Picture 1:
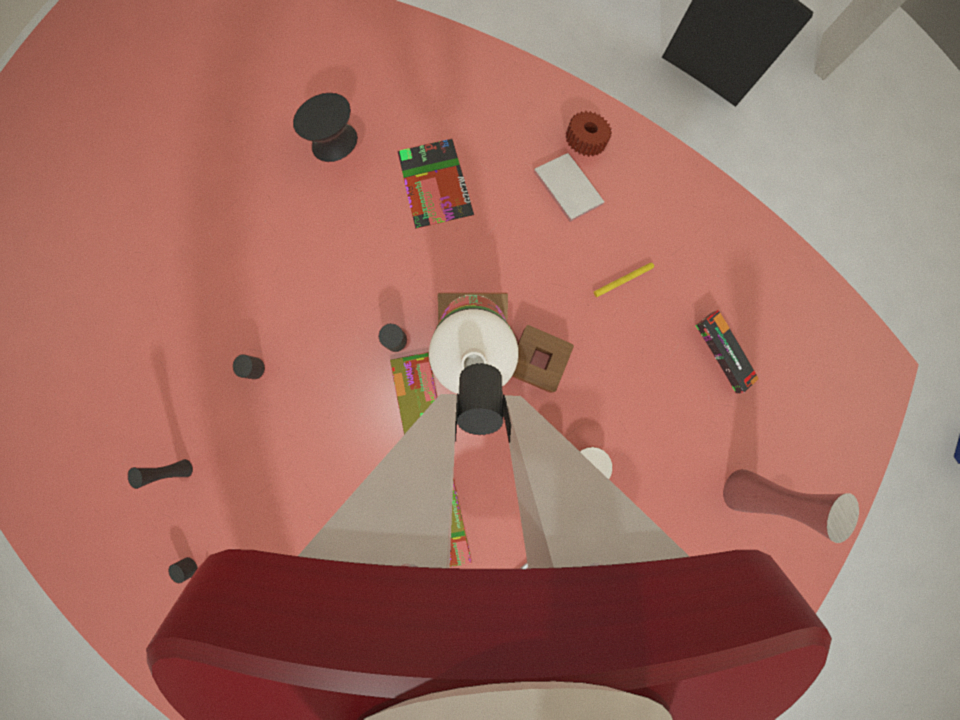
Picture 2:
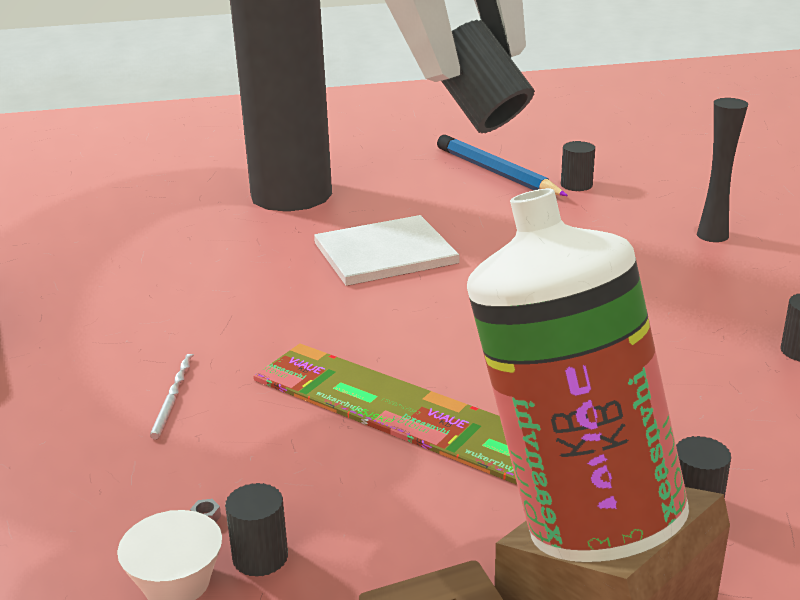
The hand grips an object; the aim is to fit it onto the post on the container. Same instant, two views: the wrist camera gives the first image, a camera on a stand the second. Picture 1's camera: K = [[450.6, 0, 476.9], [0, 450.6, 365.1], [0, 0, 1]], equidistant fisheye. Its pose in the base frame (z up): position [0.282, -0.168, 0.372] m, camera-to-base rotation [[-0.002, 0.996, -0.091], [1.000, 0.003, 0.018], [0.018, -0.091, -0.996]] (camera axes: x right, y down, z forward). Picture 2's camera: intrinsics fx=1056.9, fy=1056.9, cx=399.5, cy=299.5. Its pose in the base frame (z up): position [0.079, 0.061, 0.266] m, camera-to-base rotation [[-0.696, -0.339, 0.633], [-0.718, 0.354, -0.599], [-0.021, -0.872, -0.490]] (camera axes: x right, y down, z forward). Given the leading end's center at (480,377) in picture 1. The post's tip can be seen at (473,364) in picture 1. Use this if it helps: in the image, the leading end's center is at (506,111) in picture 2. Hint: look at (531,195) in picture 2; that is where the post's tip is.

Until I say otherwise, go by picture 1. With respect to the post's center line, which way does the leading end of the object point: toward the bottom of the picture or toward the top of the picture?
Up
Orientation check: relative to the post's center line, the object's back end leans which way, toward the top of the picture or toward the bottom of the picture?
Down
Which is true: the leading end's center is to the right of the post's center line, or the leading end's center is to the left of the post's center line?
Right
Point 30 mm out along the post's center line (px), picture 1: (474,380)
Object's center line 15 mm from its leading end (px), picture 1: (480,402)
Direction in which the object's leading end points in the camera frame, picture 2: [0.55, 0.81, -0.22]
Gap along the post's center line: 26.2 mm
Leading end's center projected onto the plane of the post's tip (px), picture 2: (526,197)
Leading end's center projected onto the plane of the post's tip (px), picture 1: (479,363)
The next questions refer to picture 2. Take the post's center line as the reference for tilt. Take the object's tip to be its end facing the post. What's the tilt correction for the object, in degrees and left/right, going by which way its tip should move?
22° left
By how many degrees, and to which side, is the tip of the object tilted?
22° to the right
